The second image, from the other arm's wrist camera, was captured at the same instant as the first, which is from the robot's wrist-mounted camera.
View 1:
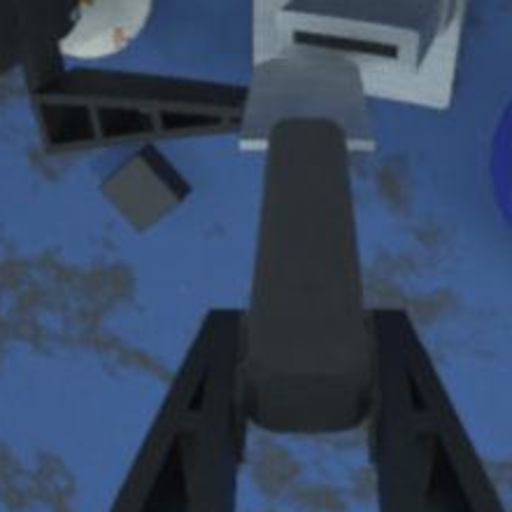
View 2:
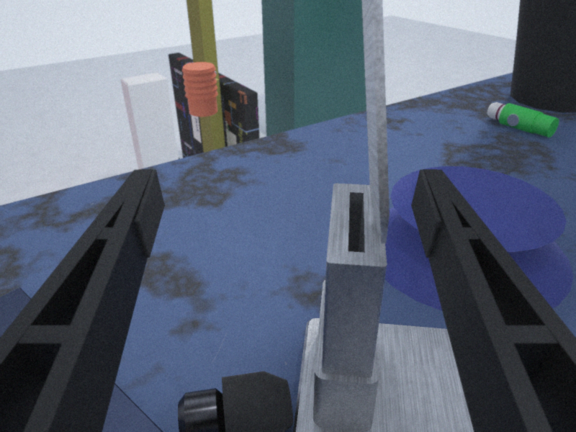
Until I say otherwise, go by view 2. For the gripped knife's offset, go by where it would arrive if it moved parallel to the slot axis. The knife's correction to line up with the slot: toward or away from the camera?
Away

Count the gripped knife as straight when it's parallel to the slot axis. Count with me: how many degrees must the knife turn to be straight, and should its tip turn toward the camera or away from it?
17 degrees, away from the camera.

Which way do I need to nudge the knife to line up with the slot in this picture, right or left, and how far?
Left, 6.3 mm

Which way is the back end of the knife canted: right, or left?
It's canted left.

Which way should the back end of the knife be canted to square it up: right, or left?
It should be canted right.

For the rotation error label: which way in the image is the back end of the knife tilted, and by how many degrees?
Left, 8°
